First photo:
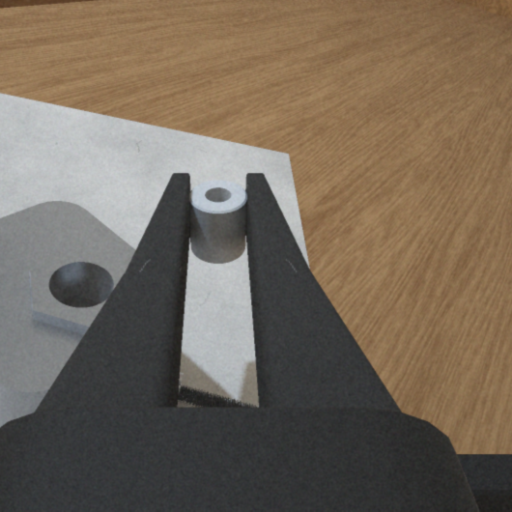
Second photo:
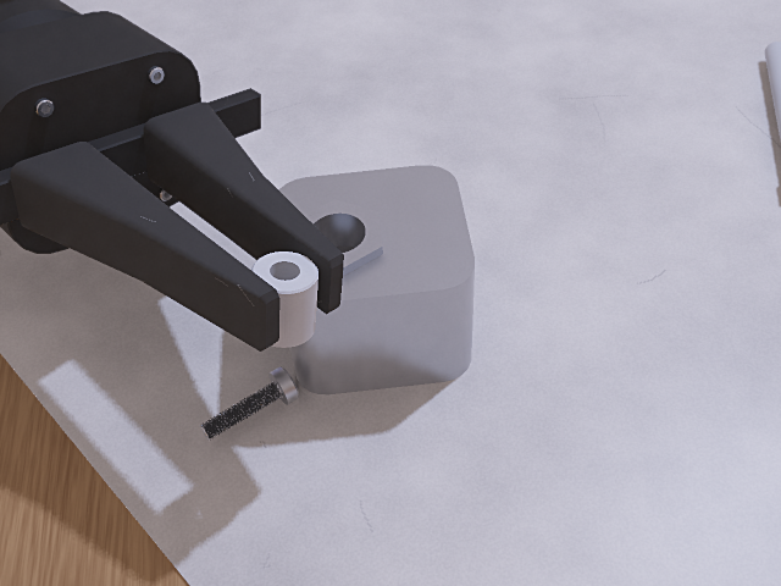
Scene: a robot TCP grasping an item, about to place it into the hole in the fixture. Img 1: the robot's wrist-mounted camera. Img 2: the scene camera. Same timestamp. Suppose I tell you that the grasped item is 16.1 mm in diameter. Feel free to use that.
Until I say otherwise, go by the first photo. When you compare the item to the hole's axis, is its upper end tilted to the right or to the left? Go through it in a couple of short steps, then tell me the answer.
Lower end at (218, 245)
10 mm back along its center line: (218, 217)
If it were straight, that would be at (225, 218)
The difference has a component of 7.6 px to the left
At about 3.51 px/mm, that's 7.6 / 3.51 = 2.2 mm
Its upper end leans asin(2.2 / 10) = 13° that way, so its lower end points to the right
Final answer: Left
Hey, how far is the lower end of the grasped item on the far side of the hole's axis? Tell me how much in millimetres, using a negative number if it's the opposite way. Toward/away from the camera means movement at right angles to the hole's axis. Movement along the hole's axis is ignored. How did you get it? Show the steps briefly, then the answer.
The first photo: lower end at (218, 245), hole at (81, 283)
The second photo: lower end at (283, 325), hole at (337, 233)
Let g be the gap along the axis, d the offset away from the first photo's camera, and s the offset to the right in the first photo
s ≈ 34.4 mm
In the first photo it looks 13.3 mm out along the axis: 0.71 g + 0.7 d - 0.12 s = 13.3
In the second photo it looks -21.3 mm out along the axis: 0.71 g - 0.57 d - 0.41 s = -21.3
Solving: g = 5.4 mm, d = 19.4 mm
Final answer: +19.4
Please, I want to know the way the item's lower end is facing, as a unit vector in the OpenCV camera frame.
[0.00, 0.86, 0.51]
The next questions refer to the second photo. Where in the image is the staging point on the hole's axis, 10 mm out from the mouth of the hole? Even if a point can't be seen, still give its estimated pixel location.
(333, 207)
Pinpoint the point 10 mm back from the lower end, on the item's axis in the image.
(284, 295)
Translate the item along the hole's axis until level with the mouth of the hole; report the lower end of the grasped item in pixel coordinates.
(286, 338)
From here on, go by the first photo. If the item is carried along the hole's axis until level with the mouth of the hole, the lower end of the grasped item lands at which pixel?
(214, 259)
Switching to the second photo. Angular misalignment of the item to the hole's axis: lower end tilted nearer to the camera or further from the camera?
Nearer
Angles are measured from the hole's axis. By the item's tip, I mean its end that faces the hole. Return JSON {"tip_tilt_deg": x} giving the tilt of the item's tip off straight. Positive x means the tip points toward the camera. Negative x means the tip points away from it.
{"tip_tilt_deg": 7}
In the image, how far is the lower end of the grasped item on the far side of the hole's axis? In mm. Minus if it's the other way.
-34.9
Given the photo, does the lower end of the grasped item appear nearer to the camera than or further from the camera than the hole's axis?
Nearer
